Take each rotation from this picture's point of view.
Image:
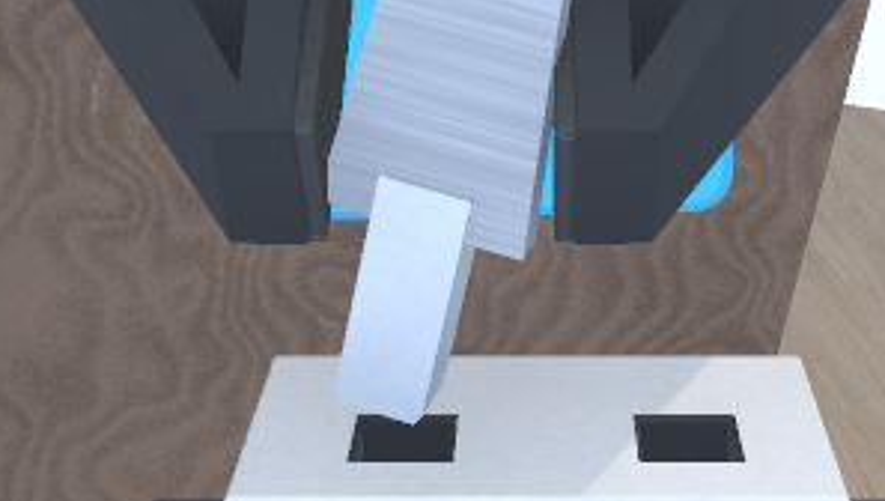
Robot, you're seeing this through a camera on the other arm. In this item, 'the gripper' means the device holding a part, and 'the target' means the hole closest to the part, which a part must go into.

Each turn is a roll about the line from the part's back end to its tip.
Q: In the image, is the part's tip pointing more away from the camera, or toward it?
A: away

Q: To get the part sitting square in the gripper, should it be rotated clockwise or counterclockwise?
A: counterclockwise

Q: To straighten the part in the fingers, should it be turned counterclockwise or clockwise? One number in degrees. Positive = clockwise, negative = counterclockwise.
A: -11
